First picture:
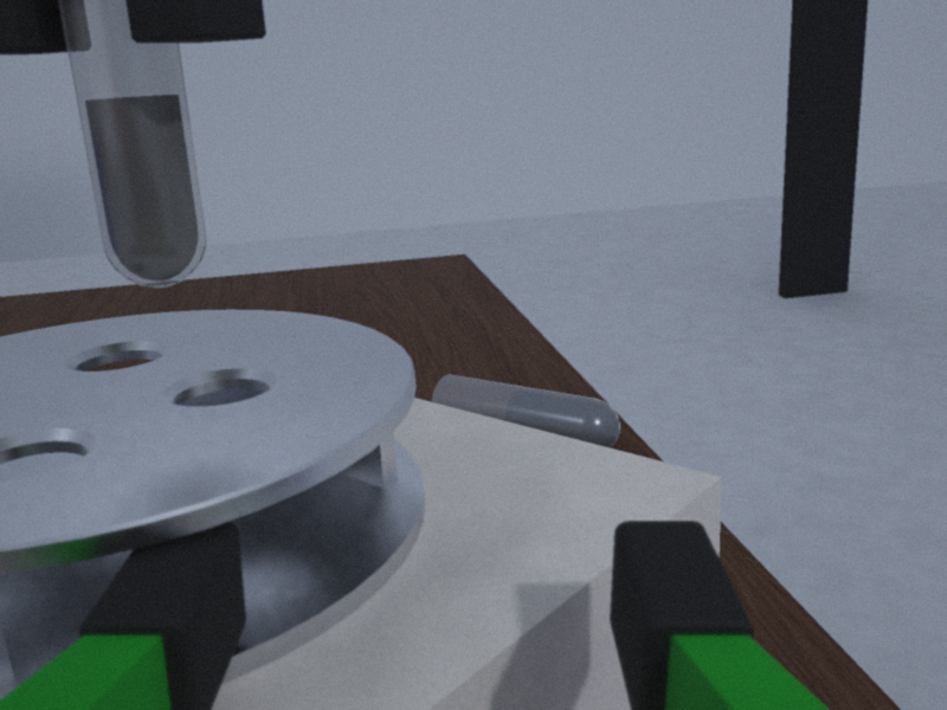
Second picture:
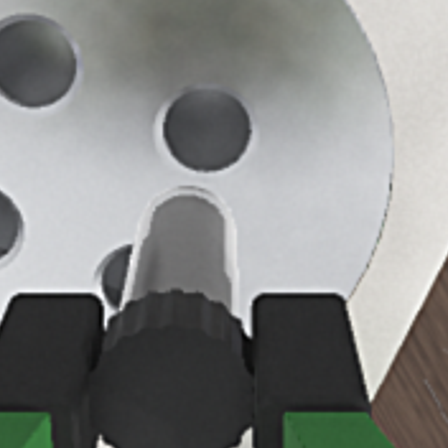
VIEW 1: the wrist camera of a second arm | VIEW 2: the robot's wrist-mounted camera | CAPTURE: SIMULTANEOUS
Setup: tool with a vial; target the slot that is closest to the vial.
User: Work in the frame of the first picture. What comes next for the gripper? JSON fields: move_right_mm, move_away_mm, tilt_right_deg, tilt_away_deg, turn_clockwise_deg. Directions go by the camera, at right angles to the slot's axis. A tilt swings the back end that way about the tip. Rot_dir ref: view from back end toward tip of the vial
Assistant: {"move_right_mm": 5.5, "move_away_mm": 3.7, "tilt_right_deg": 0, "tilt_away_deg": 0, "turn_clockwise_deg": 0}
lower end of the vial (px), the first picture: x=162, y=285
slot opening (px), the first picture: x=220, y=386
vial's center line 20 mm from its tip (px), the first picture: x=137, y=129
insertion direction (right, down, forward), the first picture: [0.05, 0.95, 0.30]
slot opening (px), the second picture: x=206, y=133
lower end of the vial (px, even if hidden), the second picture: x=188, y=215
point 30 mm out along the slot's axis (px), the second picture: x=202, y=213
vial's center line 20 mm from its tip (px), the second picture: x=182, y=284
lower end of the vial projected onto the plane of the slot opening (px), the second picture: x=192, y=172
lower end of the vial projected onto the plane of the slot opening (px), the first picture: x=181, y=400
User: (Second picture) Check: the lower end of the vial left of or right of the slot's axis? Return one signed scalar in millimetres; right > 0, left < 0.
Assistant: -1.7
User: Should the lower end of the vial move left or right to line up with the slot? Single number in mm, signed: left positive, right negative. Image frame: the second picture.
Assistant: -1.7
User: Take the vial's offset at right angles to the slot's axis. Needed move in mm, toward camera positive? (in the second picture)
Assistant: 6.4 mm
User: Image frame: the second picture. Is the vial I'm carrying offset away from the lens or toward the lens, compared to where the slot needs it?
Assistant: It's offset away from the lens.
